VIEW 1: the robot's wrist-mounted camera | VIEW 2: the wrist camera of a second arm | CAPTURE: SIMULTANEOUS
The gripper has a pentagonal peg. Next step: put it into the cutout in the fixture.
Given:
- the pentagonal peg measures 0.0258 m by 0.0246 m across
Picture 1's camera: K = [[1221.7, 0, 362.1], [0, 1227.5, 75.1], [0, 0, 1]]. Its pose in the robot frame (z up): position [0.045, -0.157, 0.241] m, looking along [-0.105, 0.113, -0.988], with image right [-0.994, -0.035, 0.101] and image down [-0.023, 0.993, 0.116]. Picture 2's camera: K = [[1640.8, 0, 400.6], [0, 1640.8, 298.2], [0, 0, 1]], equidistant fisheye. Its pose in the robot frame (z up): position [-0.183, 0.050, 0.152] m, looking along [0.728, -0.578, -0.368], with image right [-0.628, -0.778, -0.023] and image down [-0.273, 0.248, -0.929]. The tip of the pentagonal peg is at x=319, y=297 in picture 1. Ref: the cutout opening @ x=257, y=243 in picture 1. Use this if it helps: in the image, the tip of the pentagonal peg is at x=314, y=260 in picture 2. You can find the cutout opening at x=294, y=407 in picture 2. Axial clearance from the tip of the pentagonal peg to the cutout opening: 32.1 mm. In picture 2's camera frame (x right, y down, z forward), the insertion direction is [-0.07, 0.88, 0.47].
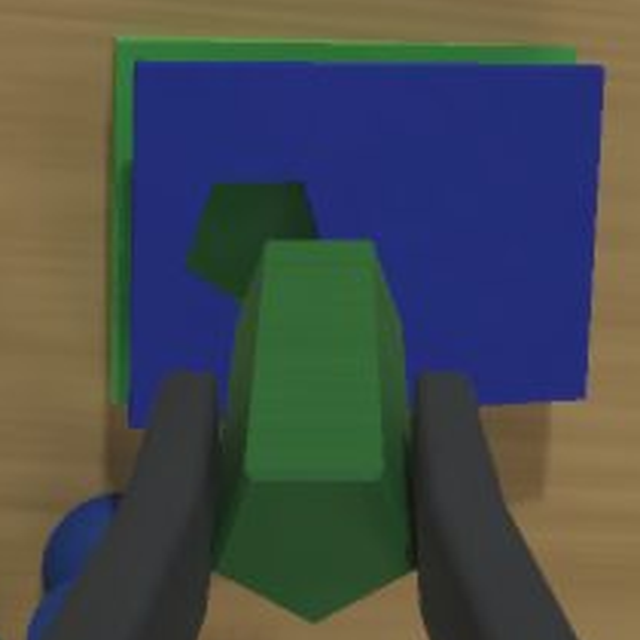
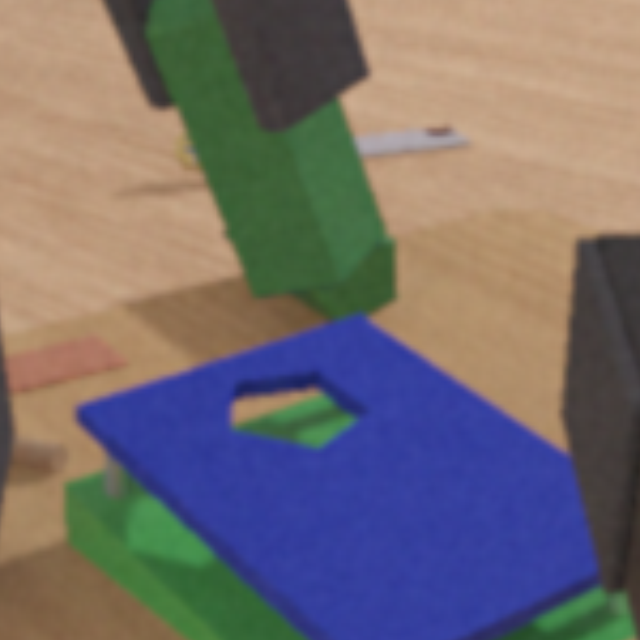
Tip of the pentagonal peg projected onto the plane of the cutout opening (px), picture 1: x=281, y=245
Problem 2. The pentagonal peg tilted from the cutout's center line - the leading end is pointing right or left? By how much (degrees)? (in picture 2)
Right, 21°
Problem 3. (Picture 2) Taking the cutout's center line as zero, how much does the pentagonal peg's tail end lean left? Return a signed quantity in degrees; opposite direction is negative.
+21
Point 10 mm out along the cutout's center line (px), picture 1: x=266, y=258
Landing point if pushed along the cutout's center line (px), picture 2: x=306, y=419
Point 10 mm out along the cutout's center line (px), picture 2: x=296, y=360
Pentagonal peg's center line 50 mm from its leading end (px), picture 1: x=314, y=541
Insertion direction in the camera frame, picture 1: [-0.25, -0.12, 0.96]
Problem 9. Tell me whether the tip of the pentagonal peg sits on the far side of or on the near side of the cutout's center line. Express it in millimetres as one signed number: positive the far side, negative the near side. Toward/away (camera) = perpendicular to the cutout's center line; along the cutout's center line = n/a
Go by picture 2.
-3.9
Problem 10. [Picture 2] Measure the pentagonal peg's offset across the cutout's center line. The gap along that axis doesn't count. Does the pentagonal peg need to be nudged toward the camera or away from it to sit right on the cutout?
Away from it
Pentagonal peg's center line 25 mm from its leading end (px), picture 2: x=265, y=133
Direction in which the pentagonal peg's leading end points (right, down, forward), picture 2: [0.30, 0.83, 0.48]
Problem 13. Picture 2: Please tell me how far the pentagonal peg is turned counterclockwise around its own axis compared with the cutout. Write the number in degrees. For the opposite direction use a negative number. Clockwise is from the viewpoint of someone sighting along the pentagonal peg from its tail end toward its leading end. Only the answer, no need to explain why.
+3
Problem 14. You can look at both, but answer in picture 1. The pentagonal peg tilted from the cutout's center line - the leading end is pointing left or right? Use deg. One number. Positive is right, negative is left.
+12
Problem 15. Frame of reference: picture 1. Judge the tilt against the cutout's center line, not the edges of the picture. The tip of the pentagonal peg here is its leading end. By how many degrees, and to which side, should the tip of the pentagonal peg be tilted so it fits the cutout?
12° to the left
